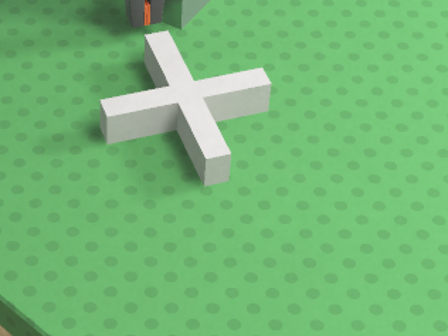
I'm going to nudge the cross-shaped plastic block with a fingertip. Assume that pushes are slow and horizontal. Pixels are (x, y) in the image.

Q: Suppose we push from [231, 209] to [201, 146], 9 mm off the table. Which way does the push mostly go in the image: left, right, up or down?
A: up

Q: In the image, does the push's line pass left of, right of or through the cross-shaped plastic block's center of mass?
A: Through it

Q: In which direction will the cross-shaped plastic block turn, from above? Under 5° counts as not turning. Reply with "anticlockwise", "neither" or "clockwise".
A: neither
